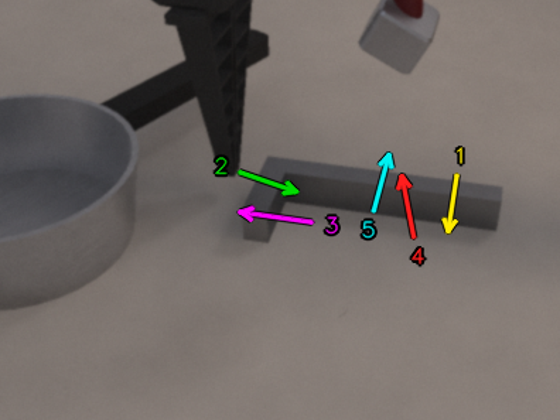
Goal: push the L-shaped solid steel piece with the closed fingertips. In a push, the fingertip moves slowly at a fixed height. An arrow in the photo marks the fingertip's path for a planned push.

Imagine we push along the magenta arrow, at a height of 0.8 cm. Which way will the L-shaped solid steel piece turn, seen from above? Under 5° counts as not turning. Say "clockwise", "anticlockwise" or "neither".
clockwise
